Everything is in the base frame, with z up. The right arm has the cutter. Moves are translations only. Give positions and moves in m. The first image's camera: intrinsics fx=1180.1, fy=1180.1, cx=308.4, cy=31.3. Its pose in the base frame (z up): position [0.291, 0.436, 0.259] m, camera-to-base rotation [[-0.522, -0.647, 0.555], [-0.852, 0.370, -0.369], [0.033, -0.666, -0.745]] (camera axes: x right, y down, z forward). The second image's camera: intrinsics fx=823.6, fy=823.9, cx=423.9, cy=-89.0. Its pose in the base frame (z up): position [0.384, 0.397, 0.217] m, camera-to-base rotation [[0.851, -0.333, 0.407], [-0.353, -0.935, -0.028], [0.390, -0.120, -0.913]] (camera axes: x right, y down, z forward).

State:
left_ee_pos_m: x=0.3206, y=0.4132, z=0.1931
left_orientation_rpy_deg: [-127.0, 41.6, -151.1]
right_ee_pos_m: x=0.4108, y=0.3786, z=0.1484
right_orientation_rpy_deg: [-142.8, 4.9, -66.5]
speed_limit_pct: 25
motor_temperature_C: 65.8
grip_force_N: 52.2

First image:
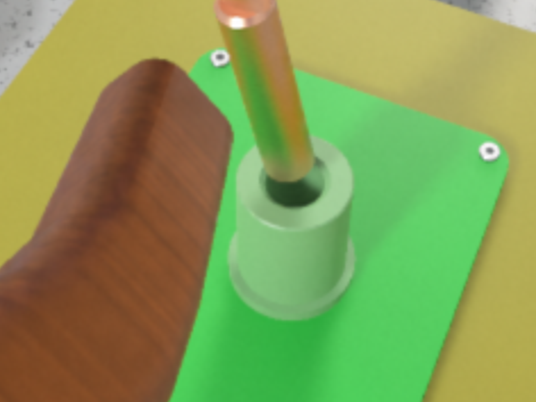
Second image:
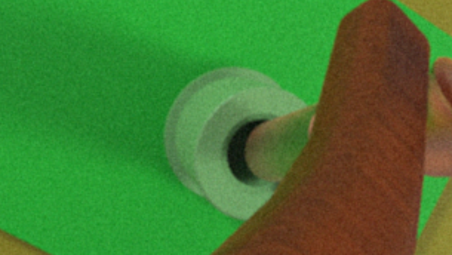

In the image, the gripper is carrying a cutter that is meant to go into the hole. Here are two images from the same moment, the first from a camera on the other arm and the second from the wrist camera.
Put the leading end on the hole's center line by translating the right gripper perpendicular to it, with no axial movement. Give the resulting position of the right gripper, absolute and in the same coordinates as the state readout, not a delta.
x=0.4092, y=0.3782, z=0.1484
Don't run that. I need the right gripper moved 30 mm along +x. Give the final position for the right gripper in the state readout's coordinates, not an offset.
x=0.4408, y=0.3786, z=0.1484
